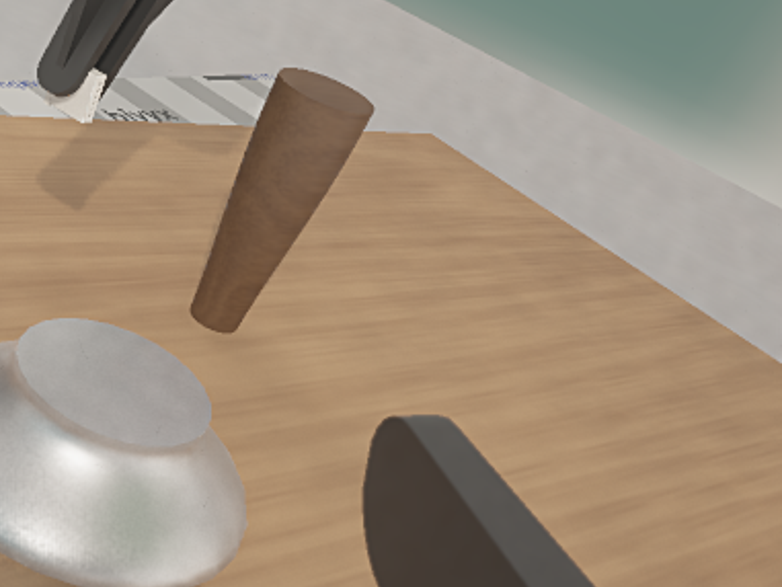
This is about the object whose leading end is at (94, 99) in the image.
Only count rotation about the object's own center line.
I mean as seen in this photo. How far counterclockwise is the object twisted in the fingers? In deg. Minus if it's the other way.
23.8
